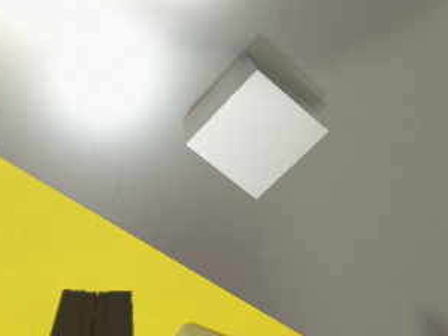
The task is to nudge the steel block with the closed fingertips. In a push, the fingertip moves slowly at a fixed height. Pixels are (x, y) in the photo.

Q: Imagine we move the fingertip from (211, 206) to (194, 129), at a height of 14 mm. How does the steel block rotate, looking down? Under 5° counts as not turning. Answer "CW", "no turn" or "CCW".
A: CW

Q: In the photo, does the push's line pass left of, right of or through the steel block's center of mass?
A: Left of it

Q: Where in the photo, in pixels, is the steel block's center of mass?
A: (251, 126)

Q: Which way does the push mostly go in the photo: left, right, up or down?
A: up
